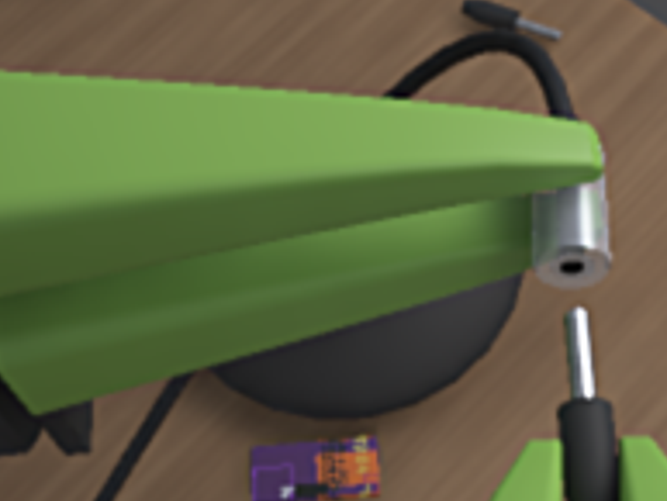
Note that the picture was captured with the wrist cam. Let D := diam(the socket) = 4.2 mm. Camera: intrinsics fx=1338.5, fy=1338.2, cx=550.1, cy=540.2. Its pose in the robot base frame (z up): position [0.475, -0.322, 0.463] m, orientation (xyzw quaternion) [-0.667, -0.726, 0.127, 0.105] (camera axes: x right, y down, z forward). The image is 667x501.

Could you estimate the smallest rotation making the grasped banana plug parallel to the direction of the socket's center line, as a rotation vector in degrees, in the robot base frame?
[0, 2, -2]

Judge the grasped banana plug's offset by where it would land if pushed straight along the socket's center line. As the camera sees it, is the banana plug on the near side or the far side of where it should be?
the near side

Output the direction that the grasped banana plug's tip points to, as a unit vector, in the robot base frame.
[-0.98, -0.16, -0.10]
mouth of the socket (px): (572, 267)
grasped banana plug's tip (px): (575, 313)
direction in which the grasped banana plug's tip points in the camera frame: [-0.07, -0.91, 0.42]
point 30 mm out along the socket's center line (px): (580, 426)
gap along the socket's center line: 11.6 mm
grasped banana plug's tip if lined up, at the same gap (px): (575, 326)
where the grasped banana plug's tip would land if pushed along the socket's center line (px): (572, 253)
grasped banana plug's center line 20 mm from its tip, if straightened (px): (581, 424)
